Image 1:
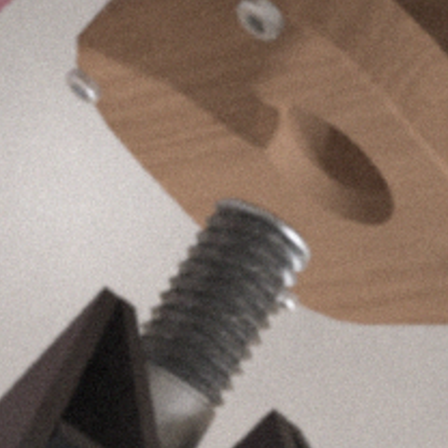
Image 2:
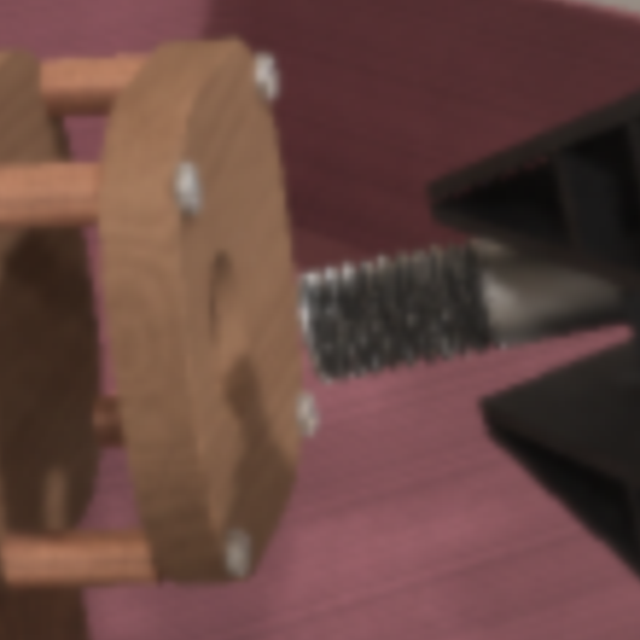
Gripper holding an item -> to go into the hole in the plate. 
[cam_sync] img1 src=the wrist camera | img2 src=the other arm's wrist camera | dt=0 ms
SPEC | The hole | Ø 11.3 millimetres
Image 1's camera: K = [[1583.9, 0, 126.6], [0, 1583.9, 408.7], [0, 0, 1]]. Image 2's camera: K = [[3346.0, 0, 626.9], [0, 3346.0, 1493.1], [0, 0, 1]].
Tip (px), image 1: (264, 227)
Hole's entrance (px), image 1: (323, 165)
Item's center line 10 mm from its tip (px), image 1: (208, 321)
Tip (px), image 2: (313, 330)
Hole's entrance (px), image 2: (228, 341)
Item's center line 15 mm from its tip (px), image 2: (474, 296)
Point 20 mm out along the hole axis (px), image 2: (449, 332)
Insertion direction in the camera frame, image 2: [-0.99, 0.00, 0.10]
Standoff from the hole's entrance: 7.4 mm
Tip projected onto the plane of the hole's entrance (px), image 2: (231, 333)
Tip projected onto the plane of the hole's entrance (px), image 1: (314, 168)

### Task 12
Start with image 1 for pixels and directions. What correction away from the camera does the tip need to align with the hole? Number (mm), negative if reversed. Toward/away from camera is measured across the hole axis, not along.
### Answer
-1.7

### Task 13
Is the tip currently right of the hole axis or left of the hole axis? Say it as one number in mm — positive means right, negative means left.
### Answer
-0.4

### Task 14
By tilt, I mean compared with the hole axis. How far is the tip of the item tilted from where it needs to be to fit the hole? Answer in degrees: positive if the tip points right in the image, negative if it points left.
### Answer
-8°

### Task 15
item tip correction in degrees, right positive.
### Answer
8

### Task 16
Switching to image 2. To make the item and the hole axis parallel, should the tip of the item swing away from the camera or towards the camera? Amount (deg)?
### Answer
3° towards
